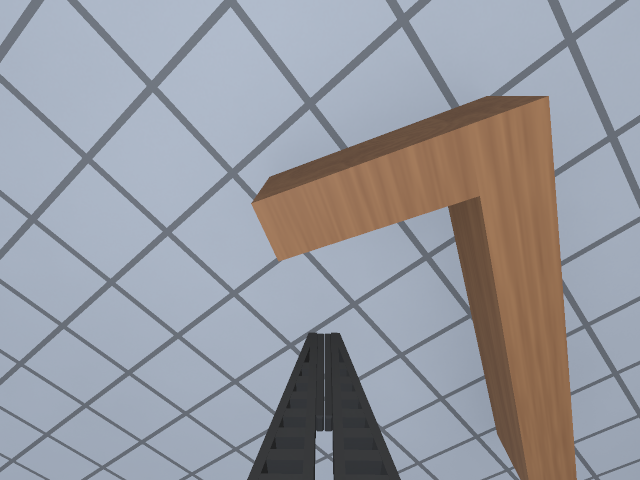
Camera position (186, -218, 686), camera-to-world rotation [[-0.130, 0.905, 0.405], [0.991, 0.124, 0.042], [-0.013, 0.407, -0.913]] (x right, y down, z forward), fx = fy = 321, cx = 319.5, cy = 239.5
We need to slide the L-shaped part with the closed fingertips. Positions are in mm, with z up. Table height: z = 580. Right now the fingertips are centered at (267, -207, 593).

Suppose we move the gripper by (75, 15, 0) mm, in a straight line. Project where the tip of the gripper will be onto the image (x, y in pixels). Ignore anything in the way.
(334, 469)

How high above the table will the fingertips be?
13 mm

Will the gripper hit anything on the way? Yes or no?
No
